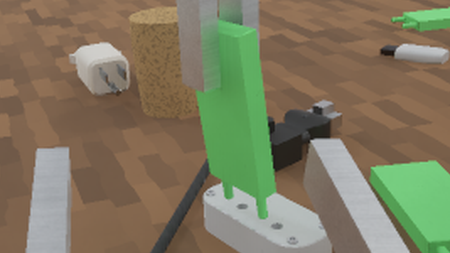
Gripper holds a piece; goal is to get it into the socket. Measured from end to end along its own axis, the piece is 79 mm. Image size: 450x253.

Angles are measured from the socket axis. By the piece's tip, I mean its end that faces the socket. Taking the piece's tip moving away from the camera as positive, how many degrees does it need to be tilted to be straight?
-5°
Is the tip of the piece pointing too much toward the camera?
No
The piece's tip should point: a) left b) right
a
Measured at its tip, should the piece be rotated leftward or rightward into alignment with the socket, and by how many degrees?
Leftward, 5°
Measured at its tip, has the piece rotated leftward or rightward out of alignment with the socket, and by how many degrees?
Rightward, 5°
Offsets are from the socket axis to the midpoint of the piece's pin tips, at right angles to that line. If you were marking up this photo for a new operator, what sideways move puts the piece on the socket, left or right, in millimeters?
Right, 5.4 mm
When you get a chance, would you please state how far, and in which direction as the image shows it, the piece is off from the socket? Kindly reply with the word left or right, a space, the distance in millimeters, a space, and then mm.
left 5.4 mm
